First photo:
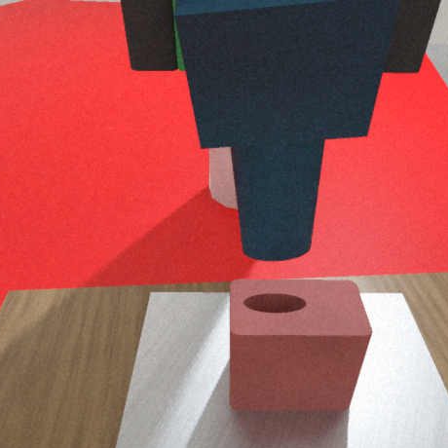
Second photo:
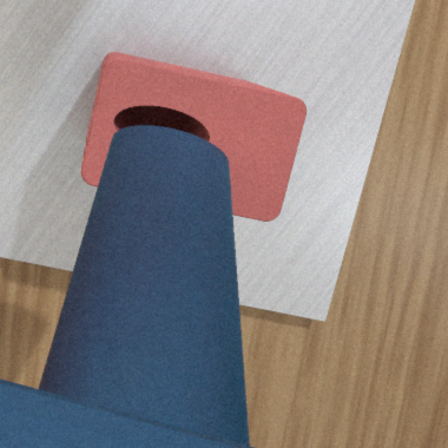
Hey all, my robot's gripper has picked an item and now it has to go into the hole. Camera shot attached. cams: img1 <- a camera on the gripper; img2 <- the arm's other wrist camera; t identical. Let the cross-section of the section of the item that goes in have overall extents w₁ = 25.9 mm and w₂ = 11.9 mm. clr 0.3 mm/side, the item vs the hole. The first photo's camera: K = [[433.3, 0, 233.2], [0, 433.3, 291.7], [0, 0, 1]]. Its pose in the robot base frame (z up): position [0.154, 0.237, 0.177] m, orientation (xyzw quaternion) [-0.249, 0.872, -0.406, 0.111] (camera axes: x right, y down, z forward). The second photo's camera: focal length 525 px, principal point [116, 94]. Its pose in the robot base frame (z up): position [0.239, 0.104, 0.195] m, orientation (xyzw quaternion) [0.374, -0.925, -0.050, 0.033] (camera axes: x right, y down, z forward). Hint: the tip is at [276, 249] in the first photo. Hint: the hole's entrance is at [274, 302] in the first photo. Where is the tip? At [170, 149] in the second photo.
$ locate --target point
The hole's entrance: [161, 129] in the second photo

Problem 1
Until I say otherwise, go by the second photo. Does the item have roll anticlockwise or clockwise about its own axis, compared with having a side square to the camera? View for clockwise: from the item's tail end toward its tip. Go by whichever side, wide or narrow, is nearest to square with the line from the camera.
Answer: clockwise
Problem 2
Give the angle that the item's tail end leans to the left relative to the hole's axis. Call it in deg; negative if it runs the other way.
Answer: 10
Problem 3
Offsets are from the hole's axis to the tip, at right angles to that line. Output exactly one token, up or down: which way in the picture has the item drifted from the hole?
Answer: up
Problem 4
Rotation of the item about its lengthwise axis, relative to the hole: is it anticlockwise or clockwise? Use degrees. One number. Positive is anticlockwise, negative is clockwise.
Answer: 0
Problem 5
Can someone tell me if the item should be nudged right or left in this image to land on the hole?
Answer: It should be nudged right.
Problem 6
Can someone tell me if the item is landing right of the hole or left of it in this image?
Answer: It's landing left of it.
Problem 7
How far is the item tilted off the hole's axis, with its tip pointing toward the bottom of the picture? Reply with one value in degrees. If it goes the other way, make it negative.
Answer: -20
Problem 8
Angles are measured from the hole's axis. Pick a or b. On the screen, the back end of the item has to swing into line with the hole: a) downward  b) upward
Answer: b
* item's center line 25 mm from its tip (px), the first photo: [276, 208]
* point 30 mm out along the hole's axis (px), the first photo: [280, 243]
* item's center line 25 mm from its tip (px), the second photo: [162, 226]
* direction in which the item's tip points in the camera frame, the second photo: [0.15, -0.45, 0.88]
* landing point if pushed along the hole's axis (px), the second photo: [157, 127]
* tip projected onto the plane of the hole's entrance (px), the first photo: [271, 302]
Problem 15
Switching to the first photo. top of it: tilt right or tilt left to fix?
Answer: right
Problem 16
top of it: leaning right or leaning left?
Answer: left
